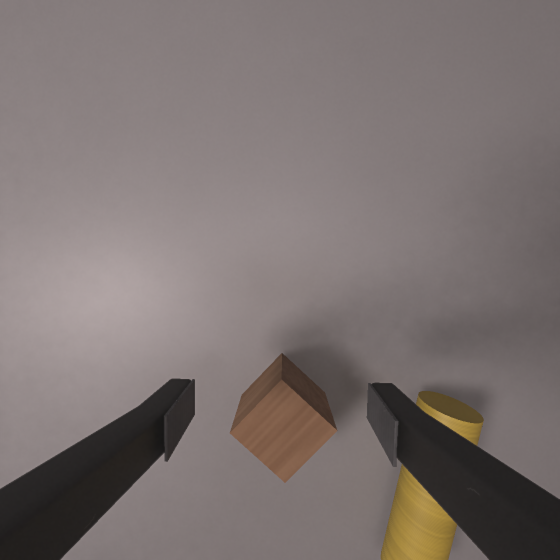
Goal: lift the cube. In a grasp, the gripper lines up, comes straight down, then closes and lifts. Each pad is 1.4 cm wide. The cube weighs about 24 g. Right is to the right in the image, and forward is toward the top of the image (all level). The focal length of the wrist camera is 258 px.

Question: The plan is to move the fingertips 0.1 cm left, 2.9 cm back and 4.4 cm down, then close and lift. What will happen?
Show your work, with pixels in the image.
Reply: Open fingertips: [221, 407] and [339, 409]
Their height above the table: 0.7 cm
Way in: clear.
The fingers overlap it by 2.7 cm from their tips.
Width at the pads: 4.7 cm
Once gripped, the pads press on it head-on.
Weight: about 24 g
Center of mass: [283, 410], 0.5 cm horizontally from the middle of where it's gripped
The pads can hold that.
Answer: It's held firmly, and lifts cleanly.
